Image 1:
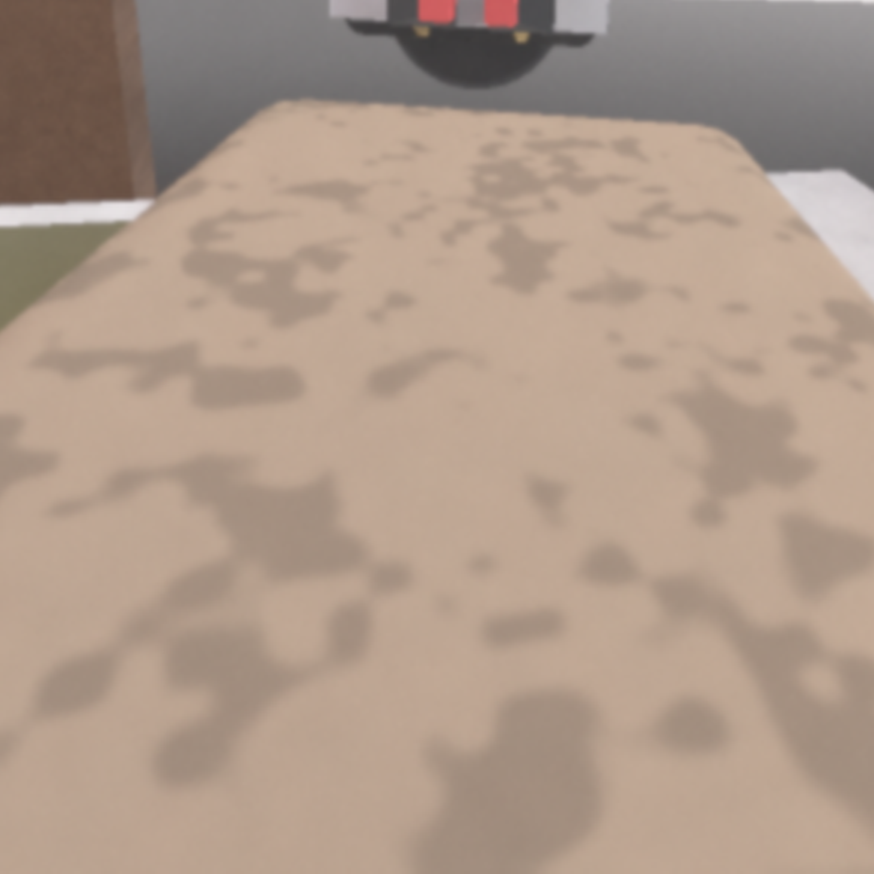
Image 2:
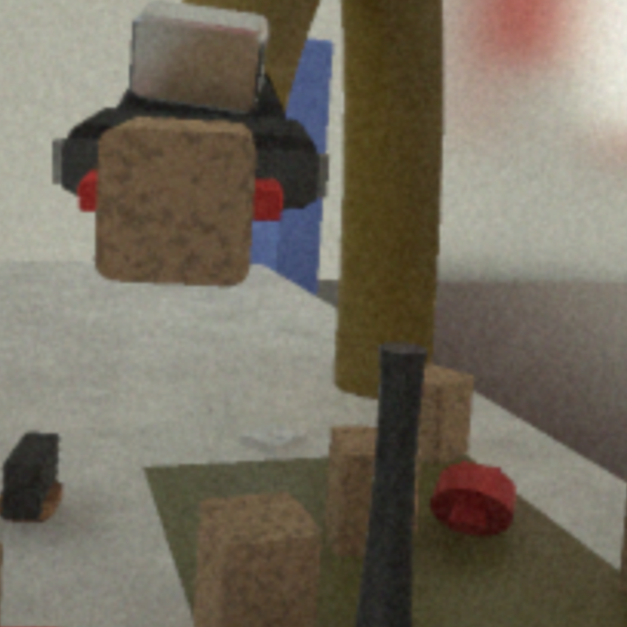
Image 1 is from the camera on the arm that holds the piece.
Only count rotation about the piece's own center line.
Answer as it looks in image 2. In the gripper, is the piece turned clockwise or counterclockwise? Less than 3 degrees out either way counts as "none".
none
